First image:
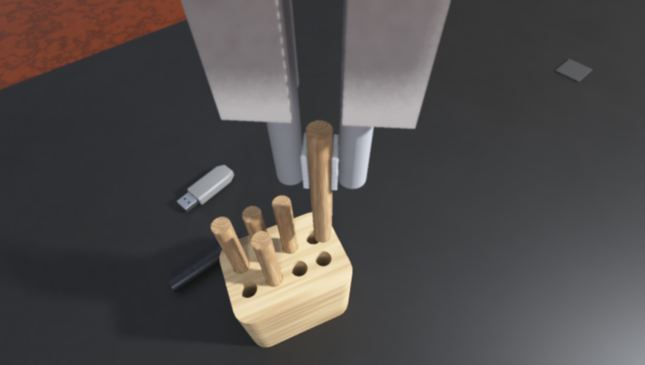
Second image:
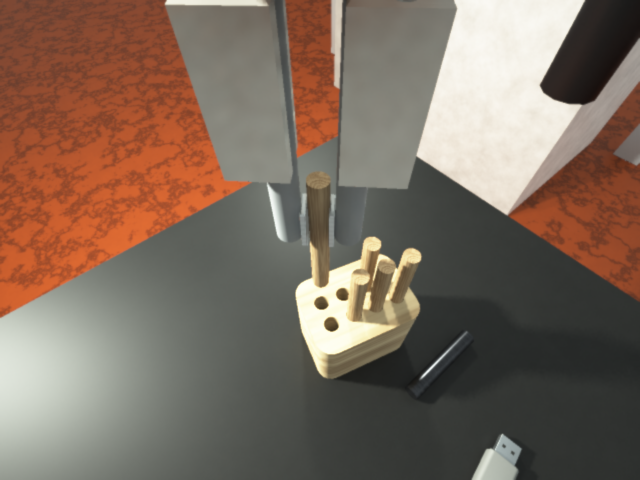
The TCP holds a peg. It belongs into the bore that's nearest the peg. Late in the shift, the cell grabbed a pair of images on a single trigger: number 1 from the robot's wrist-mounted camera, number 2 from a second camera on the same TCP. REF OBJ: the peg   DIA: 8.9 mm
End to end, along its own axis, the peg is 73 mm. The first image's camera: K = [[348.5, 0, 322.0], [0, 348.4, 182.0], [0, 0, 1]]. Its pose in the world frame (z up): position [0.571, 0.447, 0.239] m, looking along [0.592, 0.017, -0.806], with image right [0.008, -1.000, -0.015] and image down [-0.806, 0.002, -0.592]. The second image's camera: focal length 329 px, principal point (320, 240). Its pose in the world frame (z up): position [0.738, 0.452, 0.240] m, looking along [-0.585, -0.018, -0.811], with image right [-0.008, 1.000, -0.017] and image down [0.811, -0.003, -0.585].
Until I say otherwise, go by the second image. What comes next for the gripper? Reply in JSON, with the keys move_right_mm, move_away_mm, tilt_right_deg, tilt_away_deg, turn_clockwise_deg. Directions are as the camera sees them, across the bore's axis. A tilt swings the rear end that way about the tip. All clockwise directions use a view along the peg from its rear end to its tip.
{"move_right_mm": 0.0, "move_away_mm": 0.1, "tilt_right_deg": 0, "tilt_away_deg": 0, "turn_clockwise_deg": 0}
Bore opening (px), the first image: (323, 258)
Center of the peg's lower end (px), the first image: (322, 234)
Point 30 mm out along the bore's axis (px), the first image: (322, 233)
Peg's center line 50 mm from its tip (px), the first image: (320, 173)
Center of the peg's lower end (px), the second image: (320, 280)
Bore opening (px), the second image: (321, 303)
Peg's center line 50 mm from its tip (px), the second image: (319, 221)
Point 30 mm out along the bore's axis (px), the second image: (320, 278)
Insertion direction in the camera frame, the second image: [0.02, 0.58, 0.81]
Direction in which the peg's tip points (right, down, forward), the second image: [0.02, 0.59, 0.81]
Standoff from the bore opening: 28.3 mm
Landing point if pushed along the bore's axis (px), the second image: (321, 303)
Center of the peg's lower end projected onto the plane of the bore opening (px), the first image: (323, 258)
